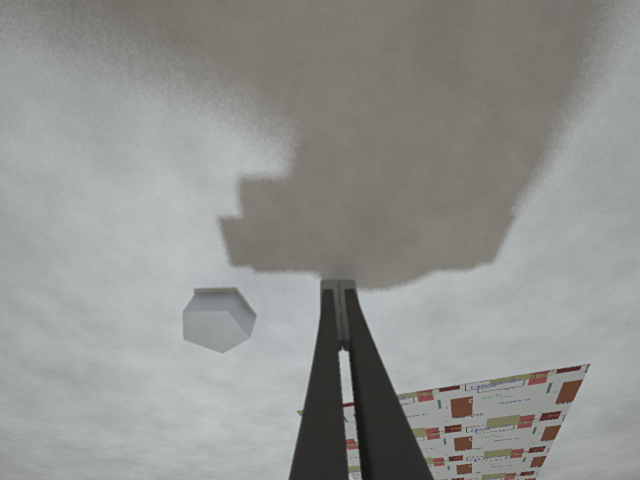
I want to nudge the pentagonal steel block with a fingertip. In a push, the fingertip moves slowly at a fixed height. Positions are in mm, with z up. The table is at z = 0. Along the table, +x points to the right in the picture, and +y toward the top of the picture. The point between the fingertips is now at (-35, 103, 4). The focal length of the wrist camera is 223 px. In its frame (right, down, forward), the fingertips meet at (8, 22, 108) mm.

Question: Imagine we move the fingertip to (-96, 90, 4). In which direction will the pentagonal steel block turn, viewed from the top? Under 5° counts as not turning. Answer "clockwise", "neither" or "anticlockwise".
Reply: anticlockwise

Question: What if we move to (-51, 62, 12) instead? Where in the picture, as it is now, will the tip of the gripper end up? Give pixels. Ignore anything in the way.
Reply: (305, 352)
